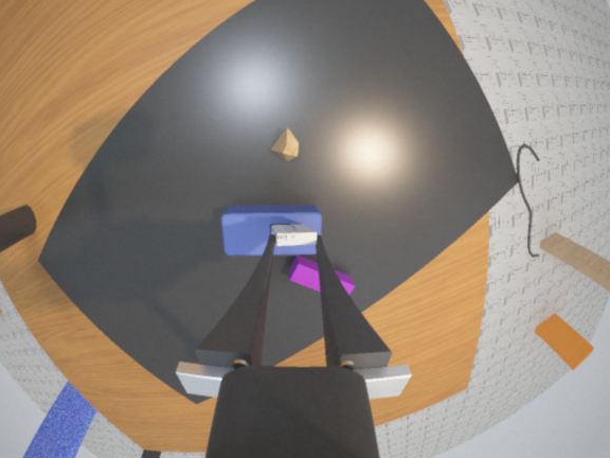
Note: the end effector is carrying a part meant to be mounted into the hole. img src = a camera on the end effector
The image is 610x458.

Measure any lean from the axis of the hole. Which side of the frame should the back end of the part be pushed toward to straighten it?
Left
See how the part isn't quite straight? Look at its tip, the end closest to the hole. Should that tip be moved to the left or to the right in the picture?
Right
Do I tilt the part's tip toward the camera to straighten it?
Yes.
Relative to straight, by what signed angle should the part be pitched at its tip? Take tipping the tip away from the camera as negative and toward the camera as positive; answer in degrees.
+11°
